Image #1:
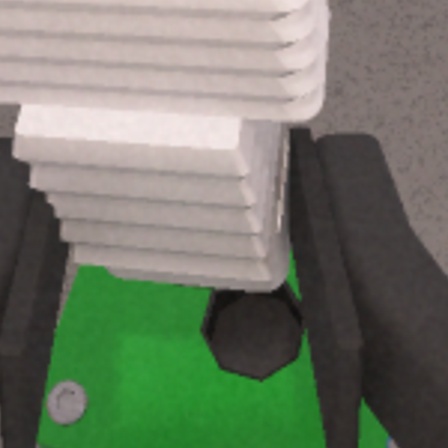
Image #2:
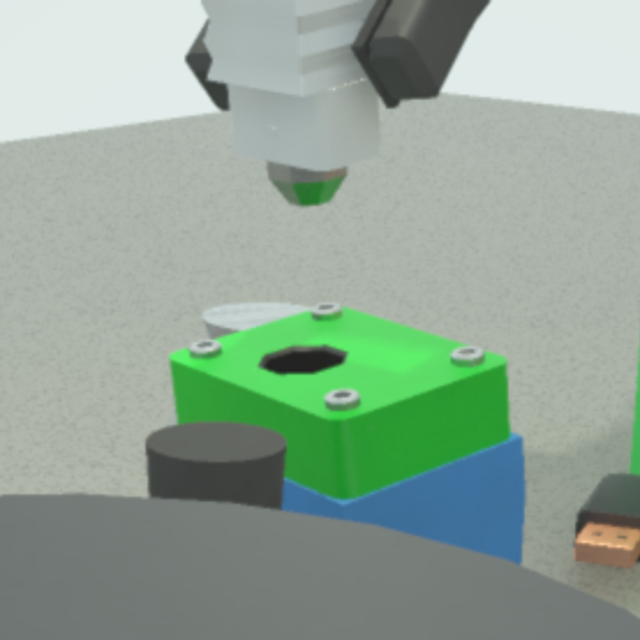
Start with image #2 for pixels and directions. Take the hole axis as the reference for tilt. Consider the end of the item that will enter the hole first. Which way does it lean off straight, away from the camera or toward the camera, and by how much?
Away from the camera, 2°
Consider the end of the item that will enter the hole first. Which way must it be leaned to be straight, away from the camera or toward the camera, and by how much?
Toward the camera, 2°
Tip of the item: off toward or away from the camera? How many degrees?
Away, 2°
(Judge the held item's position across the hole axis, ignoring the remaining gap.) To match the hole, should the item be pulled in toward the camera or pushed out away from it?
Pushed out
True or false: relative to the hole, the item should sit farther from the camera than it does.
True
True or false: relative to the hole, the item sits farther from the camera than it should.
False
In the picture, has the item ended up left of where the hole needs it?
No
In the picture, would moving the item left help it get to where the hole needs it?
Yes
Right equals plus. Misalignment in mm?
3 mm
